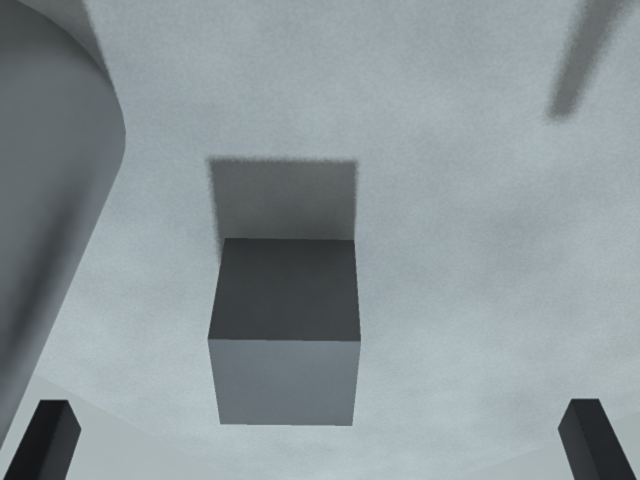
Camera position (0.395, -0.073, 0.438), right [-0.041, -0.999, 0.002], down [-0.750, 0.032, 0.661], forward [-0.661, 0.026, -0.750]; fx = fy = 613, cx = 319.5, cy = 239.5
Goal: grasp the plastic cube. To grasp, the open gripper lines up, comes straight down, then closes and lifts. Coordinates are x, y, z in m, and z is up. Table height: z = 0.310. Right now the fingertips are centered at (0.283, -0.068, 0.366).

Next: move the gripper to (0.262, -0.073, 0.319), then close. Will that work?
Yes.

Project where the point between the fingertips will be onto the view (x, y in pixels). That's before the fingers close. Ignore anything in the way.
(338, 312)

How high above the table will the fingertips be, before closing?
0.009 m

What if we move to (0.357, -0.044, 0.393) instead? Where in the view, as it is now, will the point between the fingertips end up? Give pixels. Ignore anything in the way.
(39, 241)

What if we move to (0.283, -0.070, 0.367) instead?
(326, 415)
